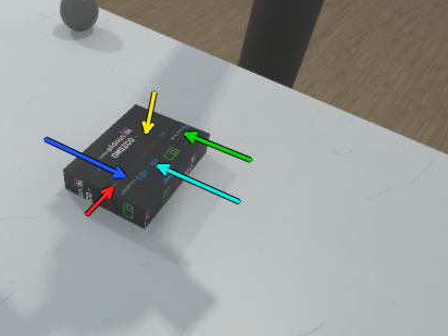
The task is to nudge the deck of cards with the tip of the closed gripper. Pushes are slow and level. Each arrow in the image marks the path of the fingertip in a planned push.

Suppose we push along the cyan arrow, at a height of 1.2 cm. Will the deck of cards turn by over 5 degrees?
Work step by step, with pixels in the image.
The push goes from (238, 201) to (158, 166).
In the image, it goes mostly left.
The center of mass is at (139, 160).
The push's line passes through the center of mass.
Pushing left, through the center of mass, slides it with almost no turn.
Answer: No
